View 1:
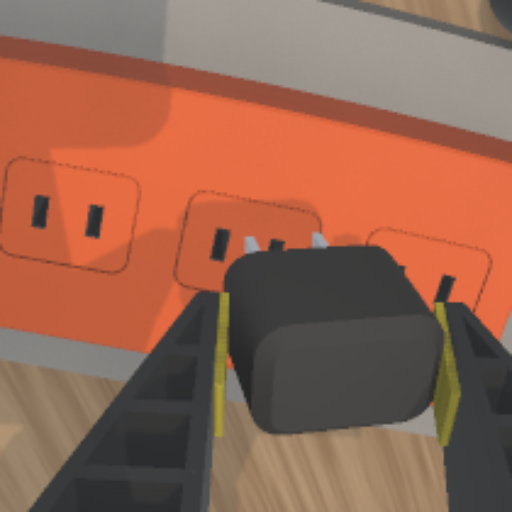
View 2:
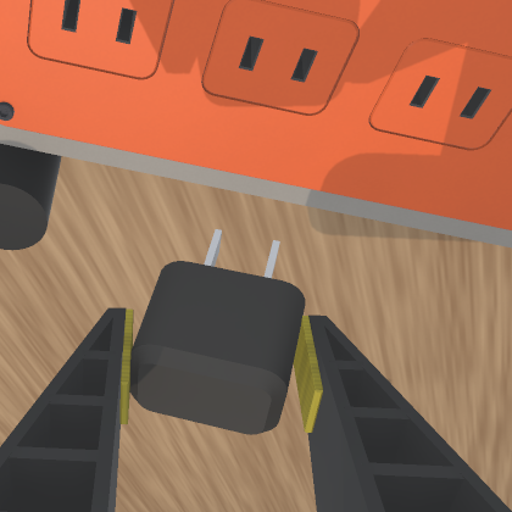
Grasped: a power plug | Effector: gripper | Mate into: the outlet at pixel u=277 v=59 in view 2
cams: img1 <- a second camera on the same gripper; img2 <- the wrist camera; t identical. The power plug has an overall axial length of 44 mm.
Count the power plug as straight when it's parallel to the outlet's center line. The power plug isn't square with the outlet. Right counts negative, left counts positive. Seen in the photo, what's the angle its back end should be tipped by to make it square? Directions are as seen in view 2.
-11°
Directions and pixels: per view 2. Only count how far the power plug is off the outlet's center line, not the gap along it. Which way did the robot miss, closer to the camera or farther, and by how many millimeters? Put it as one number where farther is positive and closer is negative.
+18.3 mm
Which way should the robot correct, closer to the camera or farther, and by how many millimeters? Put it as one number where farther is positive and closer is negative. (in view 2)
-18.3 mm
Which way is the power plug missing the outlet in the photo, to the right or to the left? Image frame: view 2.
It's missing it to the left.
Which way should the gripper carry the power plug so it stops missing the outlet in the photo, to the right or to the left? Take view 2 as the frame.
It should carry it to the right.
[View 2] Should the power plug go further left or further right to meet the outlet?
right
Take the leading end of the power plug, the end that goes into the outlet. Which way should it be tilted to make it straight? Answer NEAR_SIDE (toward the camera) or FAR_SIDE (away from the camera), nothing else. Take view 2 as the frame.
NEAR_SIDE
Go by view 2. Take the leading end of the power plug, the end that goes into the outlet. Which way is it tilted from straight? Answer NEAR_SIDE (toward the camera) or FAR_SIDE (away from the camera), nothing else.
FAR_SIDE
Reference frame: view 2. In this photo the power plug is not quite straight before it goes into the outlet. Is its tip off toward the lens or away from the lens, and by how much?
Away from the lens, 4°
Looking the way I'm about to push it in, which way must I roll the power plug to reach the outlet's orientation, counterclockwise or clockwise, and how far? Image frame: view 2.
Clockwise, 11°.
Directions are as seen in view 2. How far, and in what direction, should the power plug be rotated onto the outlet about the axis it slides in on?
11 degrees clockwise
